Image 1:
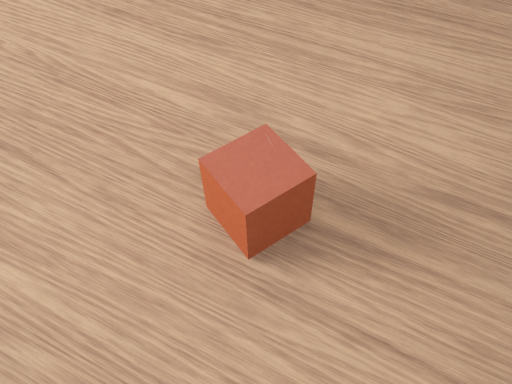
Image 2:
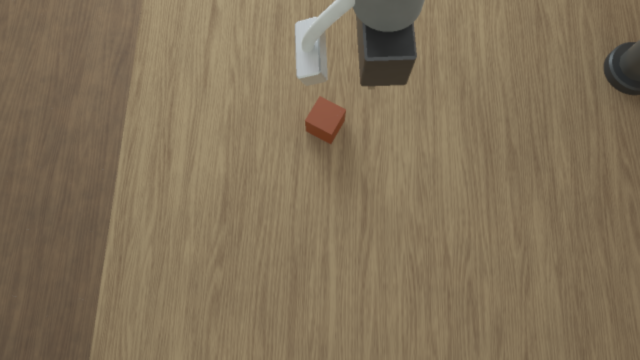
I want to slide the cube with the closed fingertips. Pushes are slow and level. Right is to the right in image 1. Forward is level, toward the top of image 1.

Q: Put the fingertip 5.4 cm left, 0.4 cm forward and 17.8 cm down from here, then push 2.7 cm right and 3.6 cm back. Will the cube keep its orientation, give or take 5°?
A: No
